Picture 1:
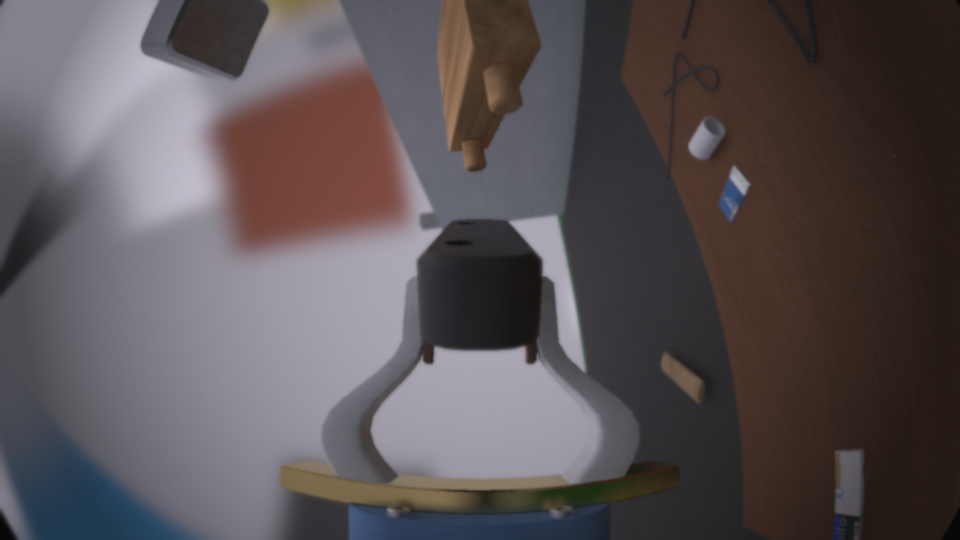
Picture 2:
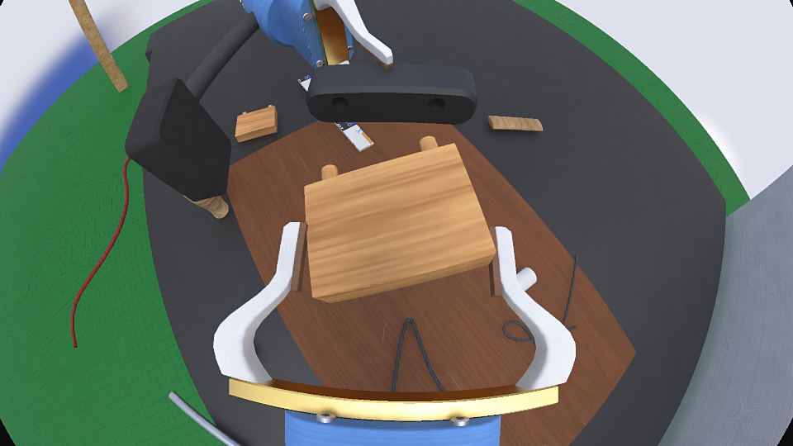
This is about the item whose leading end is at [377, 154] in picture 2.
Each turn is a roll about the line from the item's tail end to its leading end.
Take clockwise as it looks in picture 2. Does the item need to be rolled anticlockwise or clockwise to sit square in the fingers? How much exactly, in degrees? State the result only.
11 degrees clockwise
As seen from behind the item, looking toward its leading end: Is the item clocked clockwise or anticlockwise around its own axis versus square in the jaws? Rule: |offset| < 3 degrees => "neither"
anticlockwise
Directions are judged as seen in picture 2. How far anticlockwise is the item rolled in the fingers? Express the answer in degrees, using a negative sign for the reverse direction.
11
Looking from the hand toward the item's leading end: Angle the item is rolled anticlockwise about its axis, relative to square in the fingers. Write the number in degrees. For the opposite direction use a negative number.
11
